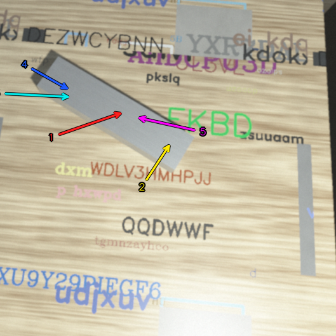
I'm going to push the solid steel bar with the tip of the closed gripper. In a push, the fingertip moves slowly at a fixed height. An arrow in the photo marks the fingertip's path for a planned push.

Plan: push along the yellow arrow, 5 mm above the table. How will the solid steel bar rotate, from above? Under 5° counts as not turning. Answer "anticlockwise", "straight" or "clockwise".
anticlockwise
